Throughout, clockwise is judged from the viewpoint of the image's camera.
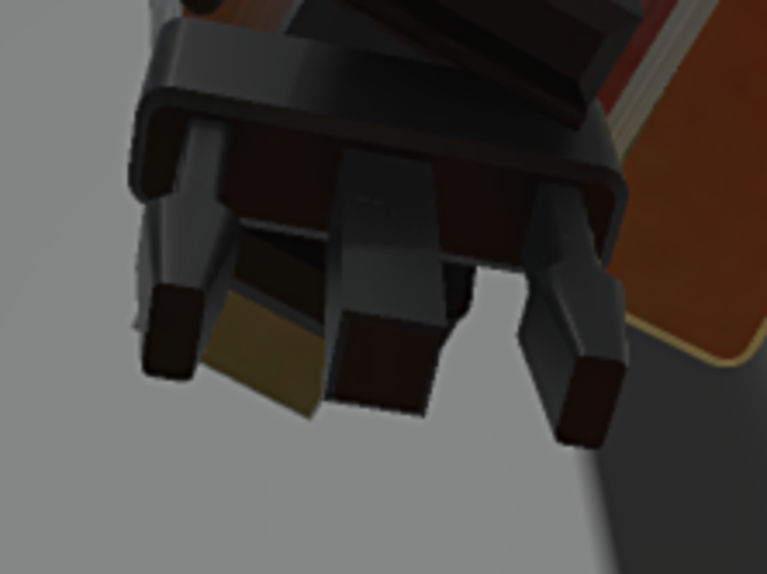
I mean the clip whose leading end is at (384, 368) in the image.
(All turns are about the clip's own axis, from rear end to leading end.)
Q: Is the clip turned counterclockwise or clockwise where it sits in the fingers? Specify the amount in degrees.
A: counterclockwise, 17°
